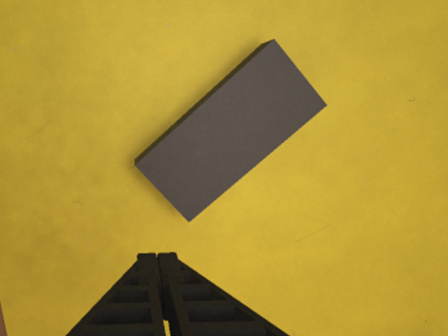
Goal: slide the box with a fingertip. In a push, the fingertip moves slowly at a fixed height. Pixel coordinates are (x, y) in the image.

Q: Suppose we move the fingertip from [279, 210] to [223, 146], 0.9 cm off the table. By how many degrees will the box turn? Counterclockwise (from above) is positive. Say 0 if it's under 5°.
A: -22
